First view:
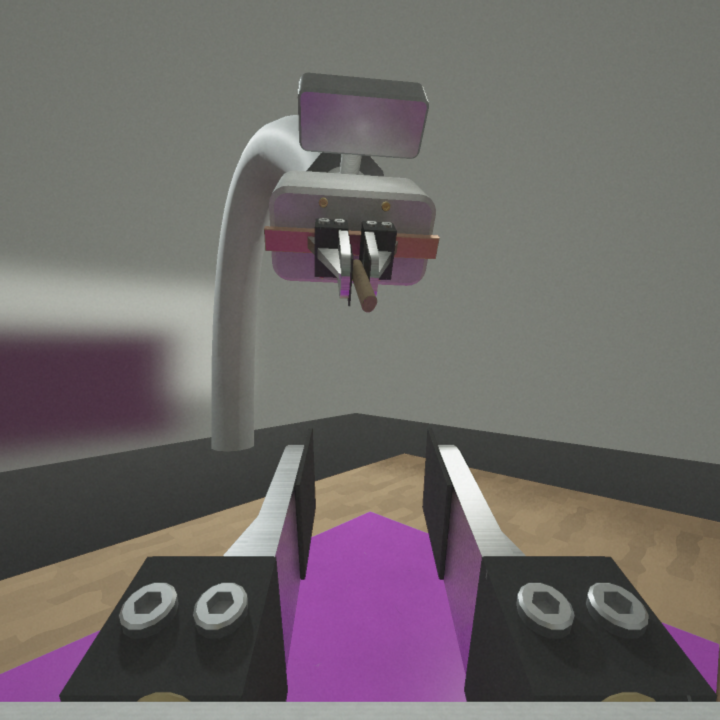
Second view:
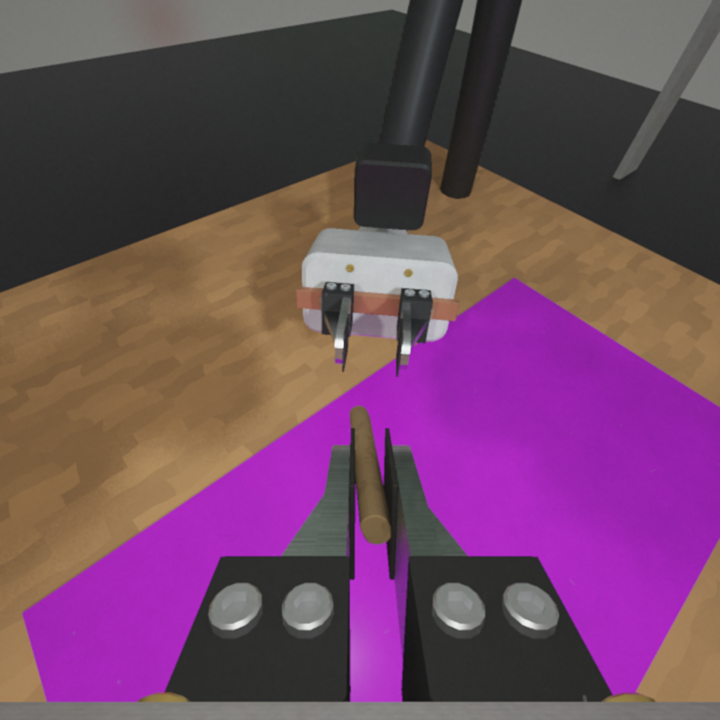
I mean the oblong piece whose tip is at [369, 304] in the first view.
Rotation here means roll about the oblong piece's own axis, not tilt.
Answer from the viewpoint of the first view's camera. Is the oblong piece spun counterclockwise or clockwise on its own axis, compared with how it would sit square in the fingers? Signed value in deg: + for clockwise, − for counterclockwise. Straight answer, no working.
22.2
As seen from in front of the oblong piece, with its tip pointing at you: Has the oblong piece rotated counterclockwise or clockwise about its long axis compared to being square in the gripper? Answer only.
clockwise
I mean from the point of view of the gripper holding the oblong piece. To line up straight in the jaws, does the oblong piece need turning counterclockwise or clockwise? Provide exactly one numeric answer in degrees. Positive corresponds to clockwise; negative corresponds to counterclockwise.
22.2
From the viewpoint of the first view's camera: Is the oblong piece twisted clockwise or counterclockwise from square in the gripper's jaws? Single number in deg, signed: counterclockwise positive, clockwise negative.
-22.2
